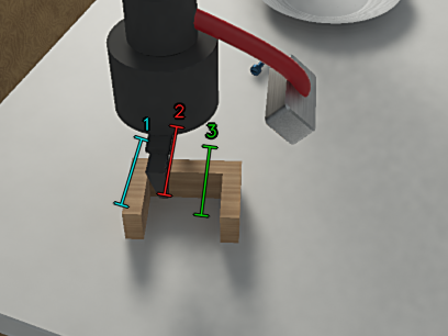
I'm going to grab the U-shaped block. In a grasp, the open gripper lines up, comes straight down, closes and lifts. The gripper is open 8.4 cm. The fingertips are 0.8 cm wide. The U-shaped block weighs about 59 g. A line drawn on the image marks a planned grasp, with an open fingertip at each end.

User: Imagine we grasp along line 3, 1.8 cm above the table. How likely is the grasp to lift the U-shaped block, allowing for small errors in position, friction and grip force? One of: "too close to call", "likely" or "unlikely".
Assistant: likely
